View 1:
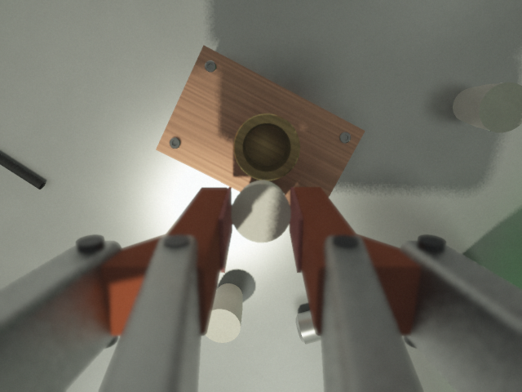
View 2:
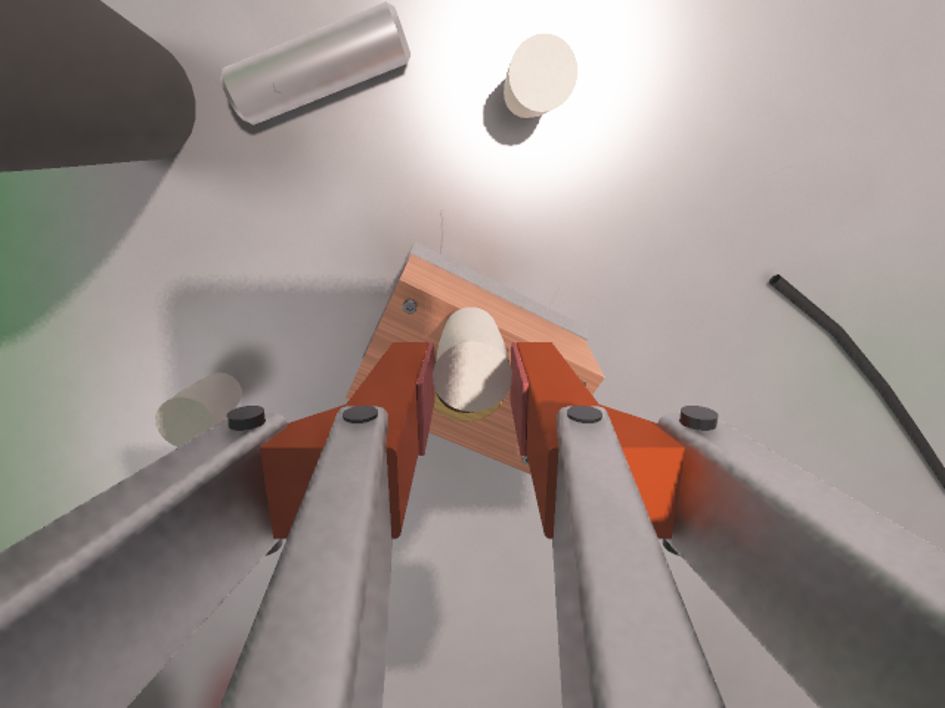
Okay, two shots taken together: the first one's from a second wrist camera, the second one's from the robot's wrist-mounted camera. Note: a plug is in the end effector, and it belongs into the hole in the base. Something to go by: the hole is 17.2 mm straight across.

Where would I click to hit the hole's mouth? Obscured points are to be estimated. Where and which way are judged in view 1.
(266, 147)
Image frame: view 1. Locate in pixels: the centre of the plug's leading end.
(262, 199)
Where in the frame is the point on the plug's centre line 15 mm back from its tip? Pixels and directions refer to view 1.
(261, 207)
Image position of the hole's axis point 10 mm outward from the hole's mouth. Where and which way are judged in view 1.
(267, 148)
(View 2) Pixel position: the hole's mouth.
(465, 387)
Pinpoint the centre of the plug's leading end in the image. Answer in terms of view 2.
(470, 331)
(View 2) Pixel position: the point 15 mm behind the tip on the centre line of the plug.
(471, 357)
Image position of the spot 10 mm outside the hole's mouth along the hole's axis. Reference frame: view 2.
(464, 406)
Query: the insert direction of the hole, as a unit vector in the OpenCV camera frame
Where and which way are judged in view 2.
[0.00, -0.43, 0.90]
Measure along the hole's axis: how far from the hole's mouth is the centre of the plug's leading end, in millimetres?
2.2 mm
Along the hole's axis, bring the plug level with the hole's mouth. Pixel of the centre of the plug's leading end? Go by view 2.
(470, 328)
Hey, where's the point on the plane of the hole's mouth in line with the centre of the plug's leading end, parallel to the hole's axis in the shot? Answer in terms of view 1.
(262, 198)
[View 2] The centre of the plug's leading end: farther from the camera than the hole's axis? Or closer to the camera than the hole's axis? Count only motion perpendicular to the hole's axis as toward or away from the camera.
closer
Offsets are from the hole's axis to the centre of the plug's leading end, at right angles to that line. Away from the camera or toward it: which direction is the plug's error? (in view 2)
Toward the camera.
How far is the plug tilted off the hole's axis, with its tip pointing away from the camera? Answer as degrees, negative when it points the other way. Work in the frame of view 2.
-0.4
